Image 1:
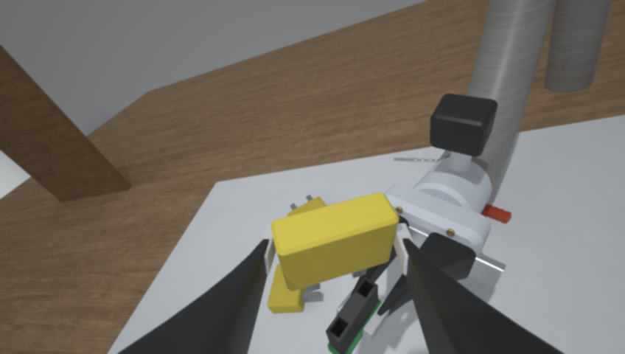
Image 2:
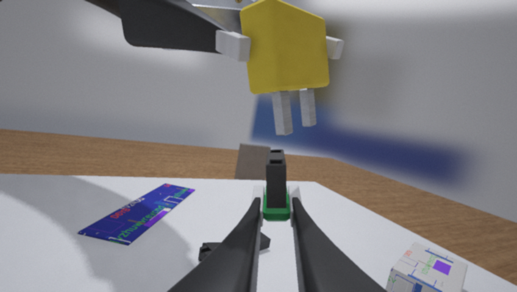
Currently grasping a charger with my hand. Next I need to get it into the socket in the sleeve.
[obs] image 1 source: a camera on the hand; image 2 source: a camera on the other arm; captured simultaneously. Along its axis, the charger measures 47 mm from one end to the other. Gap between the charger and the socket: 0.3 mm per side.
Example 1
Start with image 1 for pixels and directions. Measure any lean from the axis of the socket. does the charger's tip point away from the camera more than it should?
yes
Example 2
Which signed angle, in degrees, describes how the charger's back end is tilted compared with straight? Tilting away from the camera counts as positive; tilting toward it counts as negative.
-3°
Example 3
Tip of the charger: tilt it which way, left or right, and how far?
5° to the right
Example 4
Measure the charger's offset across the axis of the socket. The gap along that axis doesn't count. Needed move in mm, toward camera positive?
8.4 mm
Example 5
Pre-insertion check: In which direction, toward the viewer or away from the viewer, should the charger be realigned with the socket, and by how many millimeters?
Toward the viewer, 8.4 mm
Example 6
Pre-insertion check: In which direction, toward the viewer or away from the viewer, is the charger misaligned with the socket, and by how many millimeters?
Away from the viewer, 8.4 mm
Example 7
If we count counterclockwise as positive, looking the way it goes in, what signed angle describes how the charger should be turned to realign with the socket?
34°
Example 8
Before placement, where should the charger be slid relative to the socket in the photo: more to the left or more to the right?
It should be slid more to the right.
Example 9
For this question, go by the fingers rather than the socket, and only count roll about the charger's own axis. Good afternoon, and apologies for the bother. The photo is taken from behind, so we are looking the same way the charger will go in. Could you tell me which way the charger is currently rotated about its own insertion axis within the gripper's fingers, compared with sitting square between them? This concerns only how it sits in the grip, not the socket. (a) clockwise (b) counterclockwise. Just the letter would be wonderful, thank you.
b
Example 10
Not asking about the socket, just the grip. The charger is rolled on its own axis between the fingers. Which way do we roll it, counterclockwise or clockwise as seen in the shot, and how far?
Clockwise, 18°
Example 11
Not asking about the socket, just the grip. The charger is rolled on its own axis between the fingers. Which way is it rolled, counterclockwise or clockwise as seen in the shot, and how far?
Counterclockwise, 18°
